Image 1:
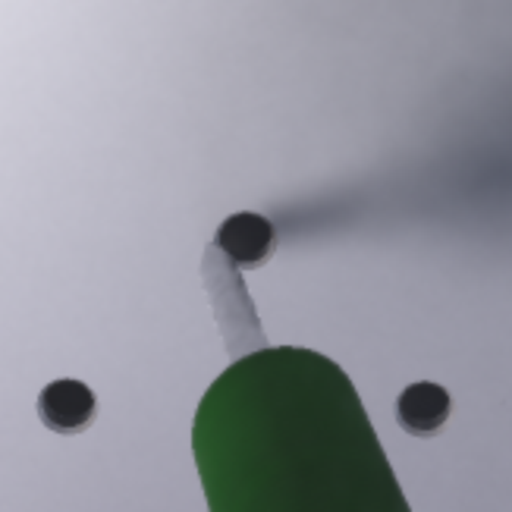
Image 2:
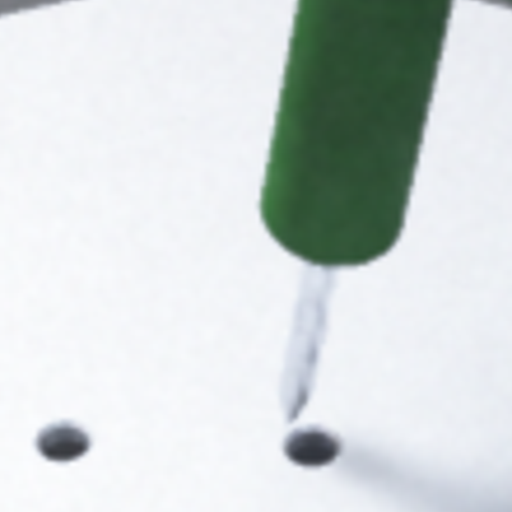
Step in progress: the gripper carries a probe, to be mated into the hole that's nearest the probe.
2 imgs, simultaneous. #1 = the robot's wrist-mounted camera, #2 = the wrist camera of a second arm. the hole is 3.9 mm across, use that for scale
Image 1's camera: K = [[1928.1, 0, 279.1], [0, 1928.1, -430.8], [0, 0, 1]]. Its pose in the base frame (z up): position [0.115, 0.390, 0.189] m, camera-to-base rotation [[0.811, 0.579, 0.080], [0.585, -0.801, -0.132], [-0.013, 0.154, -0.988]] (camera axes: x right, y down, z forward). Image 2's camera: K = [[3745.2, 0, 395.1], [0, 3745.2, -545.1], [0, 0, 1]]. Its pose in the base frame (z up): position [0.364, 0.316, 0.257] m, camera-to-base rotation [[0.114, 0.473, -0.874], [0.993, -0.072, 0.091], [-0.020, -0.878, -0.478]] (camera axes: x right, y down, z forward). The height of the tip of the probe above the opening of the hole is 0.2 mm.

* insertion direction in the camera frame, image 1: [0.01, -0.15, 0.99]

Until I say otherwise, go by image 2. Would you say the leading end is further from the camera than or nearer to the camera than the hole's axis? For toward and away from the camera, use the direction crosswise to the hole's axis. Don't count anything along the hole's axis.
further

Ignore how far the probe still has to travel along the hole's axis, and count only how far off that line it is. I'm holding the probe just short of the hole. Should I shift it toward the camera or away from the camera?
I should shift it toward the camera.
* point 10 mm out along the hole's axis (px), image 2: (308, 344)
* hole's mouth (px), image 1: (245, 240)

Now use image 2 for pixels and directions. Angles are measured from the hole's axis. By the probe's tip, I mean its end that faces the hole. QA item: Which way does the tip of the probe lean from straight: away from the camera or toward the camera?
The tip leans 9° away from the camera.

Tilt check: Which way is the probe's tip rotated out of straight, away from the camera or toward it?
The tip is rotated 9° away from the camera.

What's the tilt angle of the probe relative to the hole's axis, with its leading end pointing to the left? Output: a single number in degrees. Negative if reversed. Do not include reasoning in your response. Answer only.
+9
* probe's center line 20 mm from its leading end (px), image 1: (263, 390)
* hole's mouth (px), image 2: (312, 445)
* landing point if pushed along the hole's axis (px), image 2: (287, 427)
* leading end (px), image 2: (287, 425)
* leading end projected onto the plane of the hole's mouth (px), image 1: (208, 241)
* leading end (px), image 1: (208, 242)
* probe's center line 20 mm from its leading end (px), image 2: (323, 250)

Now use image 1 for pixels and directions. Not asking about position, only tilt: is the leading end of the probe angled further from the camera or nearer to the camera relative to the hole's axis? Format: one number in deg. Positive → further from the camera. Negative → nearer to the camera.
+3
